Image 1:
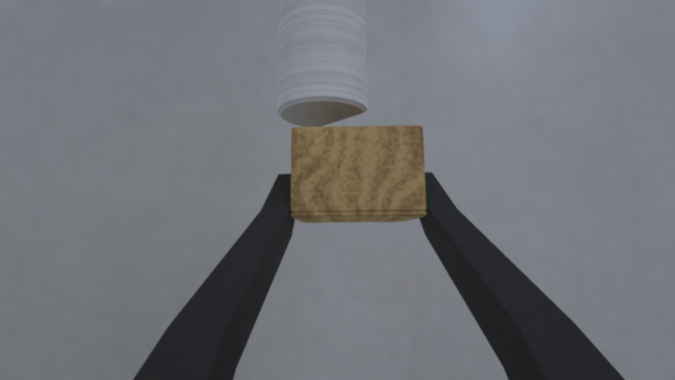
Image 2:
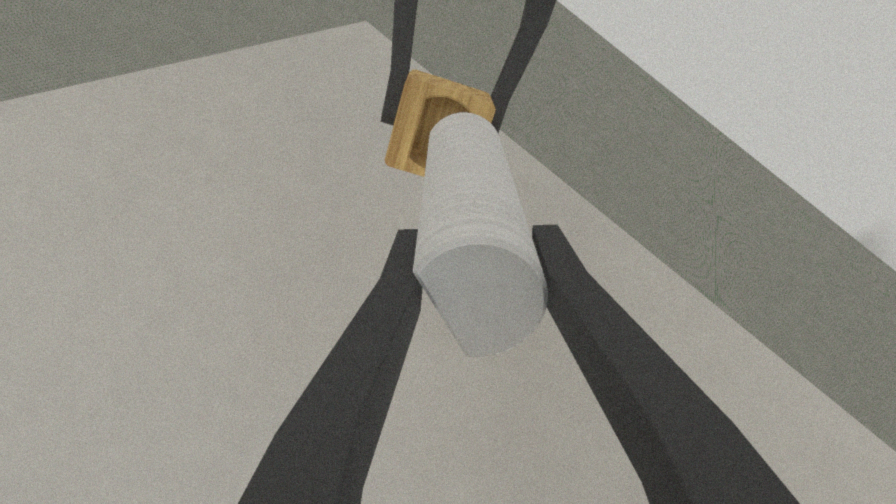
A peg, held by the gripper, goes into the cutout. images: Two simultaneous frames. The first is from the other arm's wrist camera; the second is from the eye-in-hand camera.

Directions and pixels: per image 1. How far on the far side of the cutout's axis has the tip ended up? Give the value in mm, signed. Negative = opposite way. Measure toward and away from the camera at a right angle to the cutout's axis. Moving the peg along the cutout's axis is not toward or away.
+0.1
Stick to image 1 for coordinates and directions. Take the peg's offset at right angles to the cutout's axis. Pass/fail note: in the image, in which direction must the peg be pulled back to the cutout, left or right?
Right
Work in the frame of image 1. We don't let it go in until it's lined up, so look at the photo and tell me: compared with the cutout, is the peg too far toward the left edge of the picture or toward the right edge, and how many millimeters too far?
Toward the left edge, 11.7 mm
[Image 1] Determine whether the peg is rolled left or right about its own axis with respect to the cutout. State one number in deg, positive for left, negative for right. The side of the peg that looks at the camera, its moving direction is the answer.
-45
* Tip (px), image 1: x=322, y=116
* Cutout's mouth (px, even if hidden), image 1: x=354, y=142
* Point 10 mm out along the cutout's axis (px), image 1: x=354, y=116
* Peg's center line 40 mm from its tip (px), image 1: x=322, y=17
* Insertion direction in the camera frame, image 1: [0.01, 0.99, -0.14]
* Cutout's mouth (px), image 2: x=438, y=135
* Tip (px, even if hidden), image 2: x=463, y=149
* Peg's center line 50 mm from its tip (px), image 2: x=466, y=189
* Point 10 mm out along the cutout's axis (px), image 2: x=438, y=141
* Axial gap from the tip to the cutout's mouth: 10.3 mm
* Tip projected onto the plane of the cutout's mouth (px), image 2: x=462, y=143
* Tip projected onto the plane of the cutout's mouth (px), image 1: x=323, y=143
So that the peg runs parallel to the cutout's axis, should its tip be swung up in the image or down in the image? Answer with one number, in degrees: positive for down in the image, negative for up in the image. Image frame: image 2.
+1
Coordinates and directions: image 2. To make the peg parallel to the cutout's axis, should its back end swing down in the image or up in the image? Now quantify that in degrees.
Up, 1°
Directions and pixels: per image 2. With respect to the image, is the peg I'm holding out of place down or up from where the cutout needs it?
down
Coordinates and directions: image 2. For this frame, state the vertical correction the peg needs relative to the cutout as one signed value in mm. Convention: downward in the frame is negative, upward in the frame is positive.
+3.5 mm
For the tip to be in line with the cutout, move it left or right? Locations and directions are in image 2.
Left
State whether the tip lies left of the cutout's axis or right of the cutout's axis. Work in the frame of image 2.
Right
